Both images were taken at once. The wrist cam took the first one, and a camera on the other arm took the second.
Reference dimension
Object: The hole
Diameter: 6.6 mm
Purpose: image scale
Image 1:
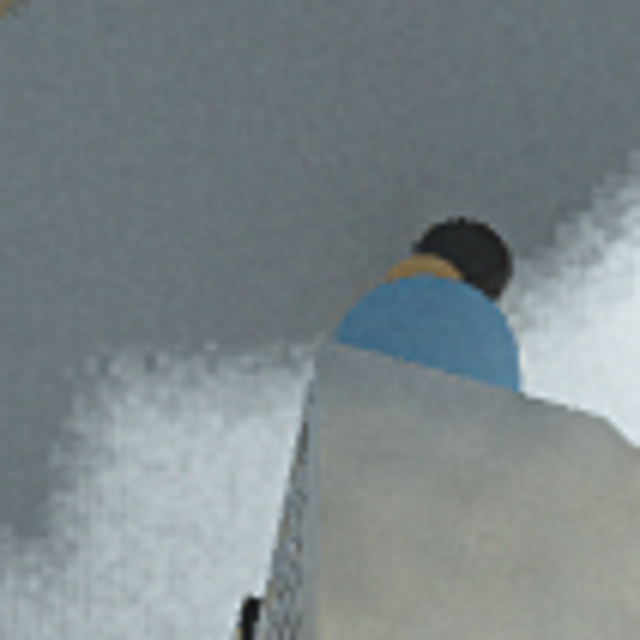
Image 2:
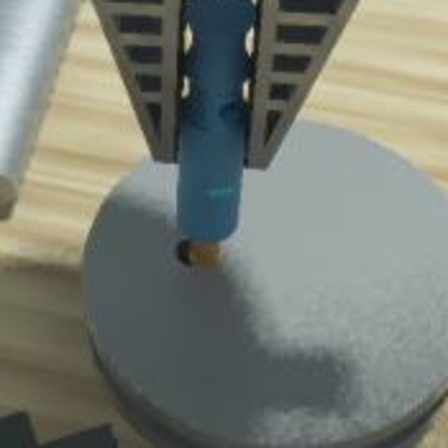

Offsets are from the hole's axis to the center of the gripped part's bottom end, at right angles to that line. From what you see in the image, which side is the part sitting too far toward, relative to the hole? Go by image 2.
The right

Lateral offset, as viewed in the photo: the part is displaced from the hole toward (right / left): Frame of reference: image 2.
Right

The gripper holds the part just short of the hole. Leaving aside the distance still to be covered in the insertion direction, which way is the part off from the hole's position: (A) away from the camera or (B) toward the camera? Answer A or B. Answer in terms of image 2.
B

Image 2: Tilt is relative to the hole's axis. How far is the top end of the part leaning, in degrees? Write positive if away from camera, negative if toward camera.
+5°

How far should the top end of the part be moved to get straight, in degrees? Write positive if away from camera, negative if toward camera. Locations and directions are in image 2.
-5°

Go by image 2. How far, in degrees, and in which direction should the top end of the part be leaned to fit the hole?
2° to the left

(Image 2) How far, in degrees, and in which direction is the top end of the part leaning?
2° to the right

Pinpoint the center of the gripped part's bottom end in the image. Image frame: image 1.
(423, 295)

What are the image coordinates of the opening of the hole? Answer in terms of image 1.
(461, 267)

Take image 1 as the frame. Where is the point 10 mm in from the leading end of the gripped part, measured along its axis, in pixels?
(424, 354)

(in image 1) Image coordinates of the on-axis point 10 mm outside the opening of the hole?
(451, 318)

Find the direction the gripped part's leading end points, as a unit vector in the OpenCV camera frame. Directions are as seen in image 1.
[0.00, -0.49, 0.87]

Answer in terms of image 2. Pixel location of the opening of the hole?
(192, 251)

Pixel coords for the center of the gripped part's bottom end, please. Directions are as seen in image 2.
(204, 258)

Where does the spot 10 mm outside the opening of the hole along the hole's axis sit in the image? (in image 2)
(192, 221)

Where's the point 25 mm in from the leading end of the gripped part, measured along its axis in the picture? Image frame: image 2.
(210, 171)

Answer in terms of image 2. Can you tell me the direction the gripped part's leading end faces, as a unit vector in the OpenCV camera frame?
[0.01, 0.66, 0.75]

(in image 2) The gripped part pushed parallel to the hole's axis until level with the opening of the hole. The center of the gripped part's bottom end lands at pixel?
(204, 259)

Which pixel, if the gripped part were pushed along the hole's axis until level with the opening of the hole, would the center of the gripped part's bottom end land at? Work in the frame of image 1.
(423, 293)

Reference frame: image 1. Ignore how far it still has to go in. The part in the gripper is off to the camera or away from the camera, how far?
Away from the camera, 2 mm.

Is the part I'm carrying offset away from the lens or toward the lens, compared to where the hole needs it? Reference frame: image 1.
It's offset away from the lens.
